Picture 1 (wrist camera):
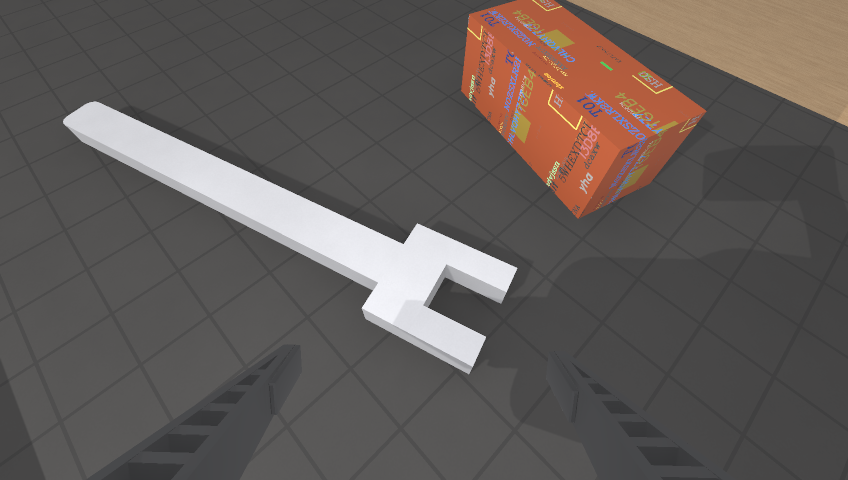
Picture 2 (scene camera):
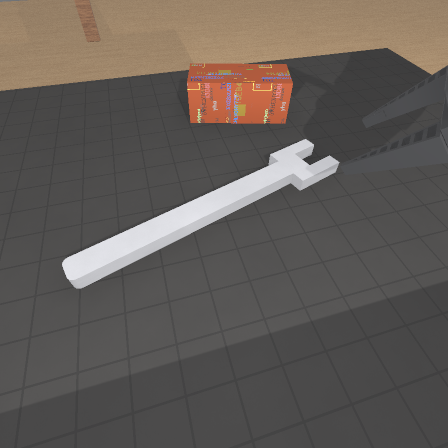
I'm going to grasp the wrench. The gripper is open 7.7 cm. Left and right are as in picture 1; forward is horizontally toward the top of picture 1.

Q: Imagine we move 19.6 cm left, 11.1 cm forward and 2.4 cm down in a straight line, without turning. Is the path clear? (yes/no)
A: yes
